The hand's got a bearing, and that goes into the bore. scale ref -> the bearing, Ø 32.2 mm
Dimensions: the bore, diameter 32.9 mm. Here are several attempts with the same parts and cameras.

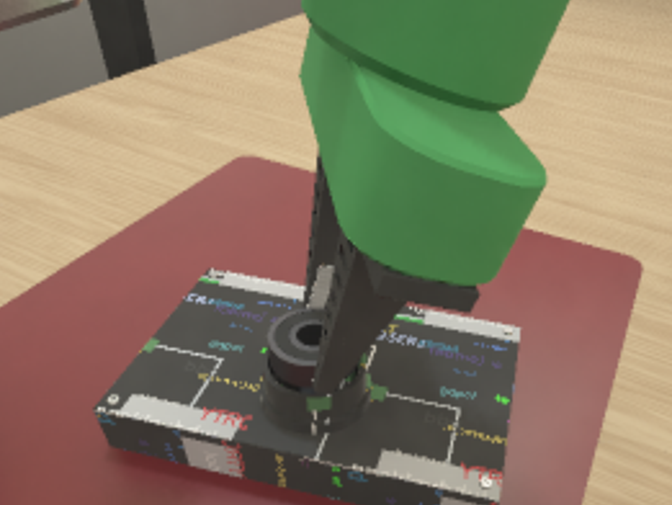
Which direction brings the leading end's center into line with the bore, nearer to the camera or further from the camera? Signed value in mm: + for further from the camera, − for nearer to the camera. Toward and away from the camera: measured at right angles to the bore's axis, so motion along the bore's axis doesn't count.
0

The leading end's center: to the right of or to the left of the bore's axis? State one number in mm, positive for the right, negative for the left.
0

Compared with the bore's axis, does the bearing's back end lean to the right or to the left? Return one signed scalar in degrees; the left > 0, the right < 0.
0.0

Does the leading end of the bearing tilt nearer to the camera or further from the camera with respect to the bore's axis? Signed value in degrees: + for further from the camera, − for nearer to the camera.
0.0

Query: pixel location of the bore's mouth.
(314, 360)

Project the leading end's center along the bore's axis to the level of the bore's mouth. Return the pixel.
(314, 360)

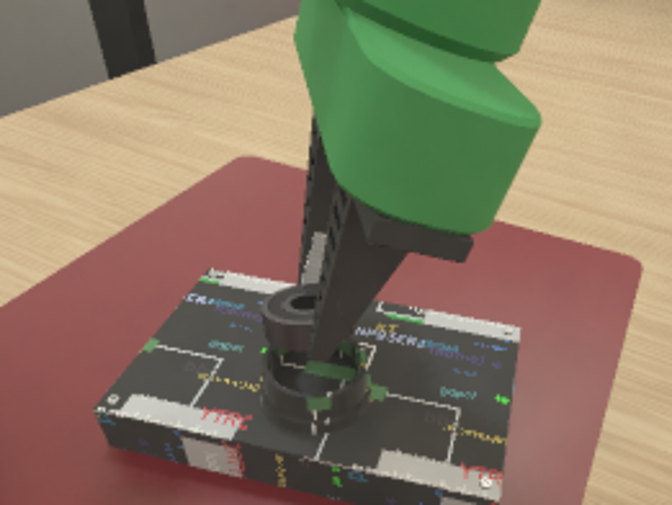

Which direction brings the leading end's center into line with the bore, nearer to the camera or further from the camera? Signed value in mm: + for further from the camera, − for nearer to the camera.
-6

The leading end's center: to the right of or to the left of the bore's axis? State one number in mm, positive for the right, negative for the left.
-1

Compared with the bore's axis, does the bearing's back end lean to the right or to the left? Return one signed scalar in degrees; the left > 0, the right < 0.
3.5

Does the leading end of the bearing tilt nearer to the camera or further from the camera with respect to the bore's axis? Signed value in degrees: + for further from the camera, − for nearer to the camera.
-10.9

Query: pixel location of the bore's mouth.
(314, 360)

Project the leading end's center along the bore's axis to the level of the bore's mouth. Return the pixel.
(311, 350)

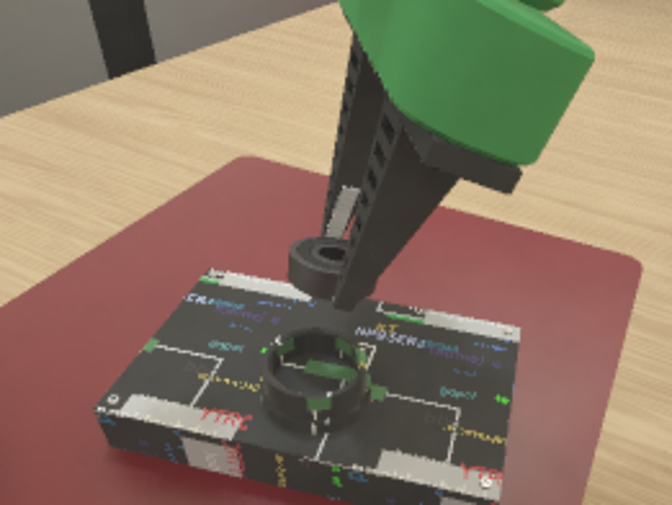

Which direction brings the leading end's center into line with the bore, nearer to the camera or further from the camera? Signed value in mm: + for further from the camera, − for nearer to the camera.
-20

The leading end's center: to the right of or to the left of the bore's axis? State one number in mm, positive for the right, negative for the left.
7

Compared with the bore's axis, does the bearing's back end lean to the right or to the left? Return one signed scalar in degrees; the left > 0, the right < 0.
-7.3

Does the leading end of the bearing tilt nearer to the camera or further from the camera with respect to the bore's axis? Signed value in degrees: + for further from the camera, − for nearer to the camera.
-9.1

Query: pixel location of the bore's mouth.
(314, 360)

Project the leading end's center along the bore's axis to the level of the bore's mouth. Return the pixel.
(332, 325)

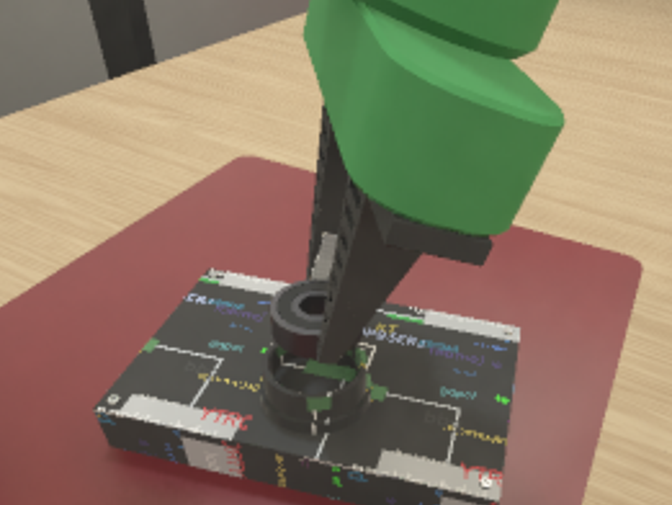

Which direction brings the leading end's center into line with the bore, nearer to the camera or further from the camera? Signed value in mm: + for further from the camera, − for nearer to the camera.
-3

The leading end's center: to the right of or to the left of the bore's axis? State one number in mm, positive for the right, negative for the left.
2

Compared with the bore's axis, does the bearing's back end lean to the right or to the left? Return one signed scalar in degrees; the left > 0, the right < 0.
0.1

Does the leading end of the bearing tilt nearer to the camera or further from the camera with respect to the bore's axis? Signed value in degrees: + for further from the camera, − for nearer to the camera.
-0.4

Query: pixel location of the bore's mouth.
(314, 360)

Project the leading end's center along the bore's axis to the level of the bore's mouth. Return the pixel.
(318, 355)
